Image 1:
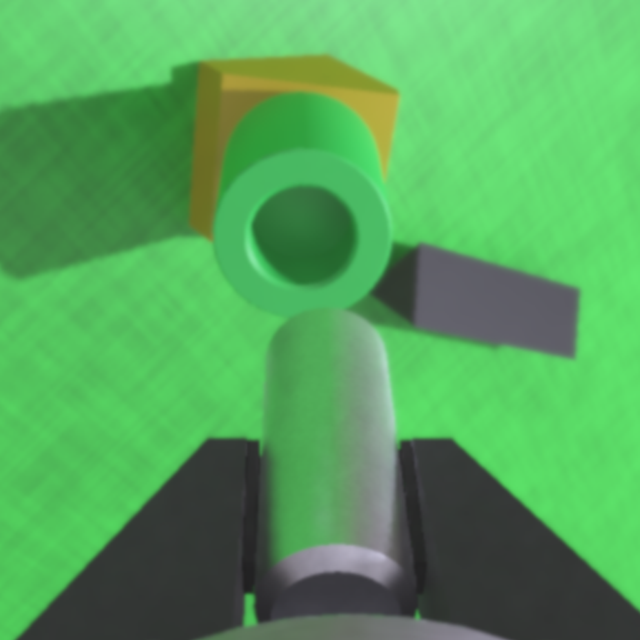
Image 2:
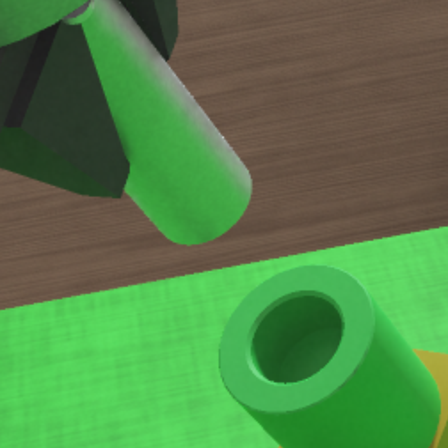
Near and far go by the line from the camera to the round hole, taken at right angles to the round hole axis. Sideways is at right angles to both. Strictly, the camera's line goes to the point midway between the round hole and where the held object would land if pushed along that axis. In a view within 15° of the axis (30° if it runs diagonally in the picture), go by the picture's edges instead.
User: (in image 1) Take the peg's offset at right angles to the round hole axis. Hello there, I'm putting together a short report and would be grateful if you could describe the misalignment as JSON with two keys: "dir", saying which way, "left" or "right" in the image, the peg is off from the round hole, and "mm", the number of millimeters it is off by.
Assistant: {"dir": "right", "mm": 3}
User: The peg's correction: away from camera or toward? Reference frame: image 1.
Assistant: Toward the camera.
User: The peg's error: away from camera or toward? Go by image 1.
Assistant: Away from the camera.
